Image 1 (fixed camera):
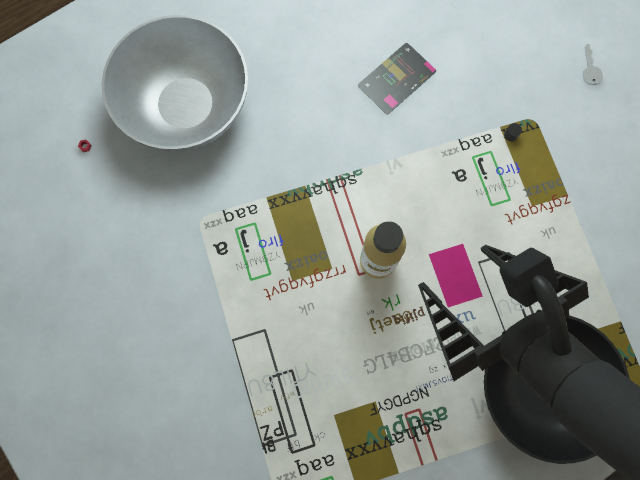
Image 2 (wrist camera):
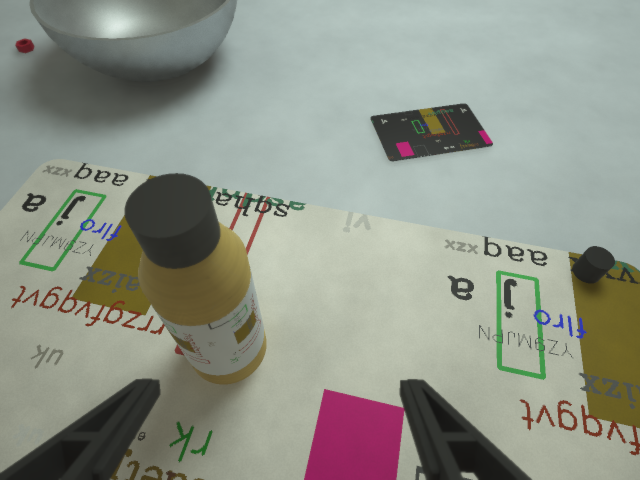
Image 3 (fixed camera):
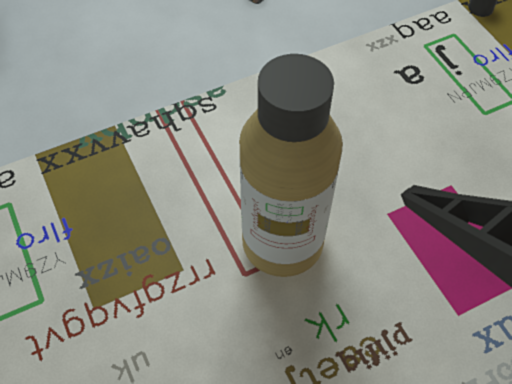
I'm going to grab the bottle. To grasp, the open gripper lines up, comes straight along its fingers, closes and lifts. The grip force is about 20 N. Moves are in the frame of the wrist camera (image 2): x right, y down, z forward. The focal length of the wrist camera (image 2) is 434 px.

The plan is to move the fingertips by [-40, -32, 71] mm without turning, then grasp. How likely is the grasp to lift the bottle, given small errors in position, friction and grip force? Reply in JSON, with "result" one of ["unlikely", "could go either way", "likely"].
{"result": "likely"}

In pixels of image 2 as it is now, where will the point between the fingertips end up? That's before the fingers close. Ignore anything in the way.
[205, 258]
